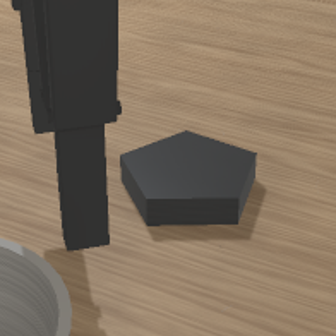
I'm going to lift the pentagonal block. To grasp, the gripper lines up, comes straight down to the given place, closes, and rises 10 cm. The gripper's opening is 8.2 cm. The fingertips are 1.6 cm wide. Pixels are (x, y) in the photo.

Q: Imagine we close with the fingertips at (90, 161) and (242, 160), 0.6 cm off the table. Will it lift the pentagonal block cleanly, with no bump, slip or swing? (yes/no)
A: no
